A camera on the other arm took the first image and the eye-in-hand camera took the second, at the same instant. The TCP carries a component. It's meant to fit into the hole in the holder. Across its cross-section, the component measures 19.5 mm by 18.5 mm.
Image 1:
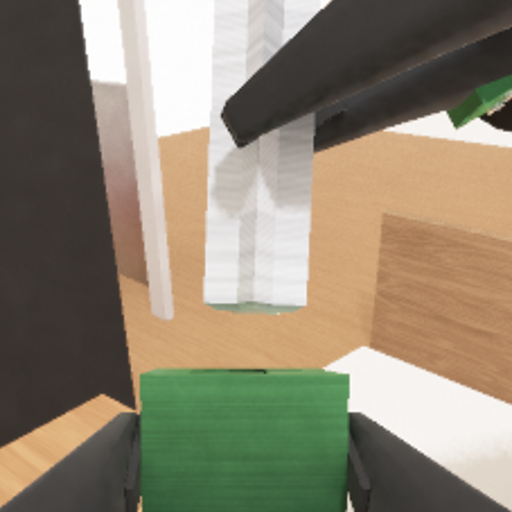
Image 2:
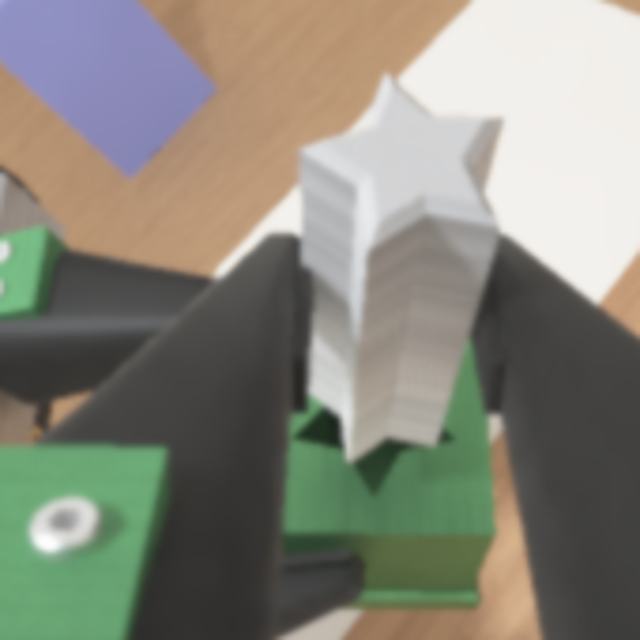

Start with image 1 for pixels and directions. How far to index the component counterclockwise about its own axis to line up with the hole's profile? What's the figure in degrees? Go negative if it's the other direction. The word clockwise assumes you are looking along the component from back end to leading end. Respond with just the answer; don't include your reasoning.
24
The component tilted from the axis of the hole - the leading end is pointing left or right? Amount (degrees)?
left, 2 deg
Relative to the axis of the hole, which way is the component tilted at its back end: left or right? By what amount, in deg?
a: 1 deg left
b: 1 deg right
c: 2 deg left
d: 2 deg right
d
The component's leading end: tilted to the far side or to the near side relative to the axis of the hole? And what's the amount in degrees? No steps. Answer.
near side, 1 deg
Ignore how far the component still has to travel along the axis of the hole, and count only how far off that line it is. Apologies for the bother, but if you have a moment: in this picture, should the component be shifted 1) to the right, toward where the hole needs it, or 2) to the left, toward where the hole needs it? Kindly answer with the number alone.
2
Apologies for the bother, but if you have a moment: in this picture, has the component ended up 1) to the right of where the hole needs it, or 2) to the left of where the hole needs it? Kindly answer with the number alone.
1
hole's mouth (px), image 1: [240, 370]
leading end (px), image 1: [254, 311]
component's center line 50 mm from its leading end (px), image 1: [265, 44]
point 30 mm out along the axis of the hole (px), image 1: [241, 214]
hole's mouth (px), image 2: [373, 414]
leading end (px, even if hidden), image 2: [377, 401]
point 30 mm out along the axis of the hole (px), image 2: [380, 322]
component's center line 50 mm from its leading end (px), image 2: [403, 217]
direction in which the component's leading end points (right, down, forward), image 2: [-0.02, 0.50, 0.86]
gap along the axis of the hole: 11.5 mm
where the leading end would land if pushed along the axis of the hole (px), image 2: [374, 432]
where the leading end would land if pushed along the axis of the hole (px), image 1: [254, 370]
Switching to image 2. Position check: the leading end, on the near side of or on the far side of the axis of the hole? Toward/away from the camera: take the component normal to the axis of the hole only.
near side
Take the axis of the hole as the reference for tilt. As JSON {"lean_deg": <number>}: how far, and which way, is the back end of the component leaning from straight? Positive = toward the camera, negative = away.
{"lean_deg": 2}
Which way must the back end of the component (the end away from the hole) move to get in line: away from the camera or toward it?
Away from the camera
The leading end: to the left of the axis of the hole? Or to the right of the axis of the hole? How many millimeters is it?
right, 0.5 mm
